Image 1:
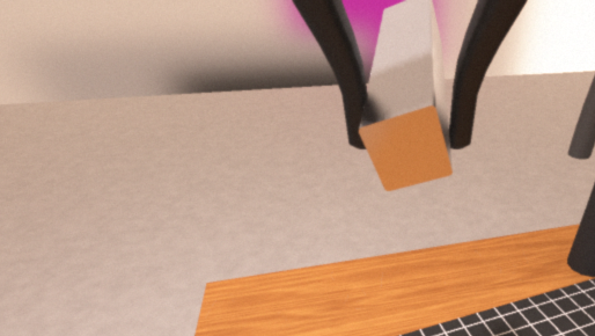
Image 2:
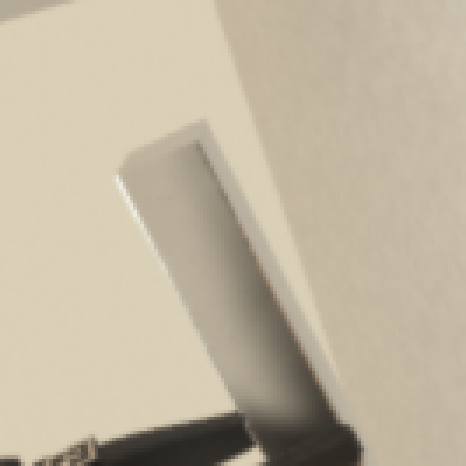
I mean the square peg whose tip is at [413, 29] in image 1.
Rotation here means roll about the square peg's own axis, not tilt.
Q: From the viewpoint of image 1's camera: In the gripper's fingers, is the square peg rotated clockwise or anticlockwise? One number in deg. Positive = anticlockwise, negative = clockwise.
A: +18
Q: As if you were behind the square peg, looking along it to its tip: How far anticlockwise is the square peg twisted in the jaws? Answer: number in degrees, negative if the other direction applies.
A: +18
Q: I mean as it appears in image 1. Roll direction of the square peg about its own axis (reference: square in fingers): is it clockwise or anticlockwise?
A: anticlockwise
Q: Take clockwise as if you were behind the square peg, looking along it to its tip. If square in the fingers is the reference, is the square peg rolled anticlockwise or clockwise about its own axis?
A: anticlockwise
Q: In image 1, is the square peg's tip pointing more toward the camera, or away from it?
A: away
